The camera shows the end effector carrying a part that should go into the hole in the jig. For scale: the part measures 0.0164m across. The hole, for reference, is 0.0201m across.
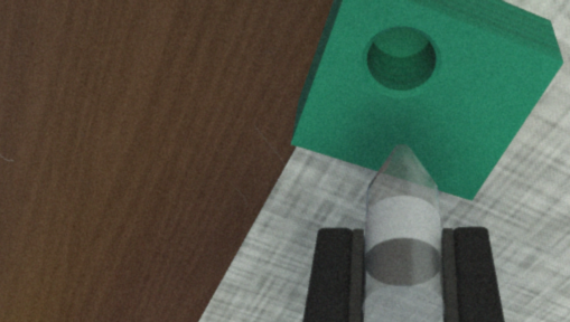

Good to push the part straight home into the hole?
Not yet. Tilt the part's rear end 3.6° to the near side, pivoting on its tip. Move the part 0.20 cm to the far side. Then push it straight in.
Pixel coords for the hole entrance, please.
[401, 63]
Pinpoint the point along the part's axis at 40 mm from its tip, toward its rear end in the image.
[403, 282]
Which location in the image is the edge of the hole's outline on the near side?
[401, 31]
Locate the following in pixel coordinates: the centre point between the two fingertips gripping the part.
[403, 241]
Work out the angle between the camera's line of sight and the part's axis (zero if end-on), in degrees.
41.9°
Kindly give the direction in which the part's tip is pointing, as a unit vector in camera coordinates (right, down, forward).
[-0.01, -0.78, 0.62]
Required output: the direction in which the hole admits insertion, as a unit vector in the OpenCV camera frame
[-0.01, -0.74, 0.67]
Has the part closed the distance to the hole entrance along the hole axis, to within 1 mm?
no
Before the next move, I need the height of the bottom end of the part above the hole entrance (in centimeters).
4.24 cm
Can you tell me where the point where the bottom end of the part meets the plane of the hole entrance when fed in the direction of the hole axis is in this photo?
[401, 57]
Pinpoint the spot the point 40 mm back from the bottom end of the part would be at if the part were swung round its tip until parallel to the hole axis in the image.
[403, 274]
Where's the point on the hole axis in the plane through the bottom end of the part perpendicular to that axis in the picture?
[402, 157]
